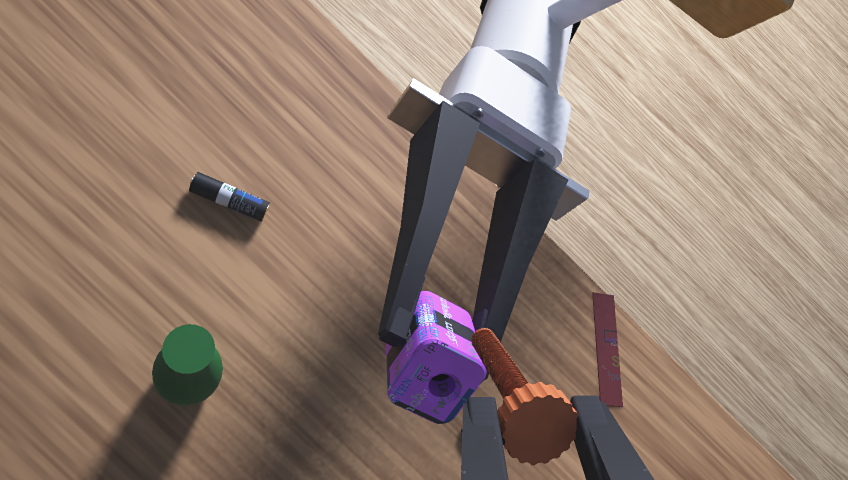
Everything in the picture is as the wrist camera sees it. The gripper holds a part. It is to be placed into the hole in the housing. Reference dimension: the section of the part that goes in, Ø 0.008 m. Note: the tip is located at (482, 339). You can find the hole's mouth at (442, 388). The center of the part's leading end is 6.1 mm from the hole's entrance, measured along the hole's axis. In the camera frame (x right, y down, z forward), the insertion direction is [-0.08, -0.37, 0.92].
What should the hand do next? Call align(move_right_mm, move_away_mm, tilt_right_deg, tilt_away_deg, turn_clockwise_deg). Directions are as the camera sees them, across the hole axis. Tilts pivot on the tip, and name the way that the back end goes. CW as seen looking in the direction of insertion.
align(-16.6, 19.3, -7, 3, 0)

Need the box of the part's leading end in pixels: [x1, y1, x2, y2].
[471, 327, 494, 350]

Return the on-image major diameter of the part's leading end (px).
24 px

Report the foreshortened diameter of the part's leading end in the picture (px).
21 px

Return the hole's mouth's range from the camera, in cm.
21.0 cm

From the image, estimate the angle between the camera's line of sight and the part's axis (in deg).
30°

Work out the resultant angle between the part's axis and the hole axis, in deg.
8°
